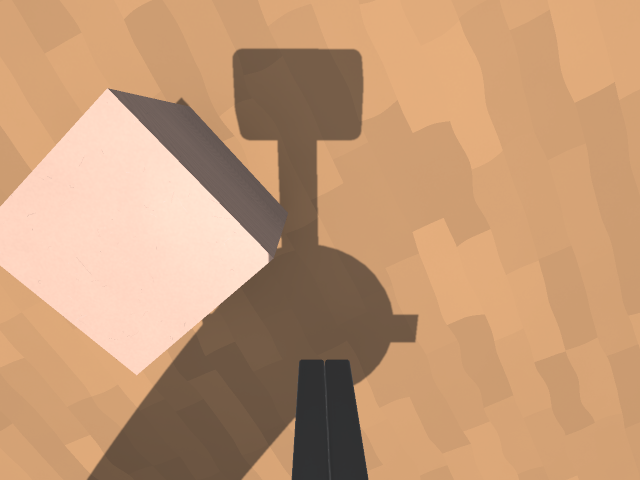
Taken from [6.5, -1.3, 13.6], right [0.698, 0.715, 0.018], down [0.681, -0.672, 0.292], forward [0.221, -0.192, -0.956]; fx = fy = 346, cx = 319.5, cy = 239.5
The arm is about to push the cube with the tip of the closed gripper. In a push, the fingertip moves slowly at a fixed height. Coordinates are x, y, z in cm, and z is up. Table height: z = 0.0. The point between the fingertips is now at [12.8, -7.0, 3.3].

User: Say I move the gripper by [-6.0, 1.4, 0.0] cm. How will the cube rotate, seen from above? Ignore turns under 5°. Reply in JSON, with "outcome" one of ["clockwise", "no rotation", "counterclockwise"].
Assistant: {"outcome": "counterclockwise"}

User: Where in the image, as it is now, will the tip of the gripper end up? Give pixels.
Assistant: [222, 245]

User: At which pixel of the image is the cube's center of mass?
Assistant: [166, 223]
